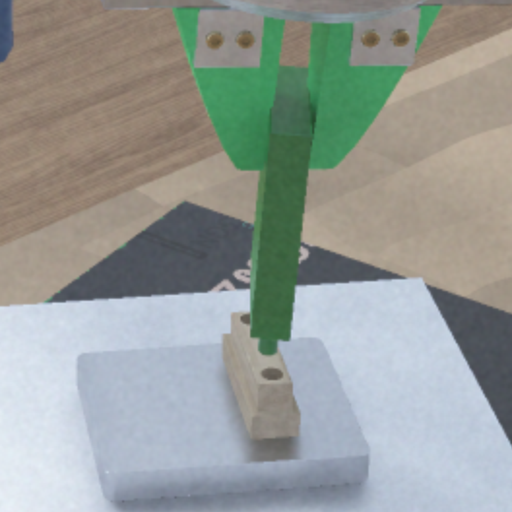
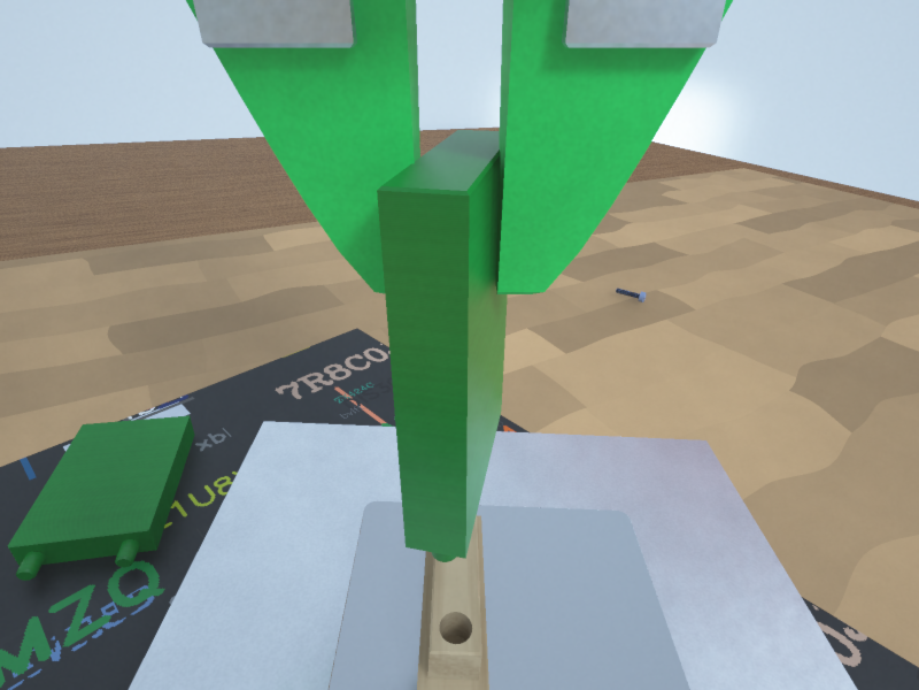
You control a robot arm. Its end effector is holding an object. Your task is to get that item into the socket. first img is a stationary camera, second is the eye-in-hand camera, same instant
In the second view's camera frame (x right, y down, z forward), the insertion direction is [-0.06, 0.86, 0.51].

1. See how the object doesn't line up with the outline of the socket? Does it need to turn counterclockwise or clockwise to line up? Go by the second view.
counterclockwise
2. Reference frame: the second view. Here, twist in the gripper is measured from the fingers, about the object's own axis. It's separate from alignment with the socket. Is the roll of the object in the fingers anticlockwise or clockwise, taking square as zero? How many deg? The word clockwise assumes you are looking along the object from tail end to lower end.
12° clockwise
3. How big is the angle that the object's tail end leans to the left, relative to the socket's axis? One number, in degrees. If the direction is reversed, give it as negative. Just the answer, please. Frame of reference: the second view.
3
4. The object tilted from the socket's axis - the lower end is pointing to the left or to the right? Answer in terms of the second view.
Right
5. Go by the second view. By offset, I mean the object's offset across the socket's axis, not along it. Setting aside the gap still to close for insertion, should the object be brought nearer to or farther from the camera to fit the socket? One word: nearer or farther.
nearer
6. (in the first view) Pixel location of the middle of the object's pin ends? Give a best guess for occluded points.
(267, 324)
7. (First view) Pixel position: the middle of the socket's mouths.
(261, 346)
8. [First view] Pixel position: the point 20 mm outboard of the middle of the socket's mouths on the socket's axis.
(263, 286)
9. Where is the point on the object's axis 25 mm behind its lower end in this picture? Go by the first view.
(275, 247)
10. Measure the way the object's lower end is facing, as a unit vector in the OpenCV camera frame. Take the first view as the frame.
[-0.02, 0.91, 0.42]
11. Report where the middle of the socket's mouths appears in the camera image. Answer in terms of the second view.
(456, 563)
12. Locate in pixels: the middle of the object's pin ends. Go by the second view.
(460, 497)
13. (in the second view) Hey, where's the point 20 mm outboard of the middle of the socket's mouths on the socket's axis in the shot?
(461, 497)
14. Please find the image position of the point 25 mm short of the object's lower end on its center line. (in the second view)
(460, 404)
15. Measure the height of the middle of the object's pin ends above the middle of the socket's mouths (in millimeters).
12
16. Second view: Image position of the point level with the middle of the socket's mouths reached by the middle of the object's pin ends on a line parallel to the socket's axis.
(457, 534)
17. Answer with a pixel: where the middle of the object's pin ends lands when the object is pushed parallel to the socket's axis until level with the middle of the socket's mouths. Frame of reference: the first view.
(265, 360)
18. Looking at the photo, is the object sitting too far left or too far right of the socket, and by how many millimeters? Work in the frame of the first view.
Too far right, 1 mm
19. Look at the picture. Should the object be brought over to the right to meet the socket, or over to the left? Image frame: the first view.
left
